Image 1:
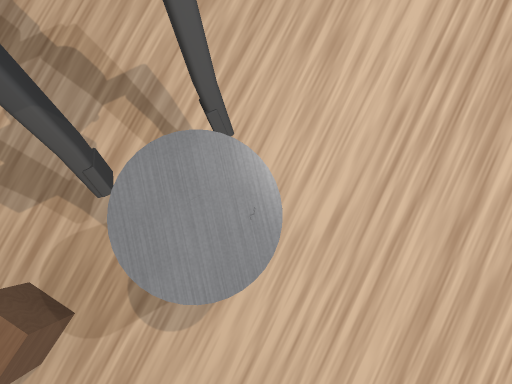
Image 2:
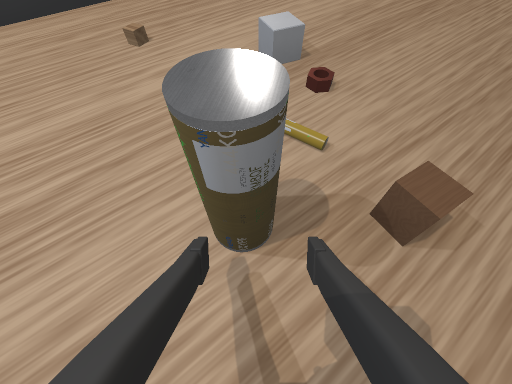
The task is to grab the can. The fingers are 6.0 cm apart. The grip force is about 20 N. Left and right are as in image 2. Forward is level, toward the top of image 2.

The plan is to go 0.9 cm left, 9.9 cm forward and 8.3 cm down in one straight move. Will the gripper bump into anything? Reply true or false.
true
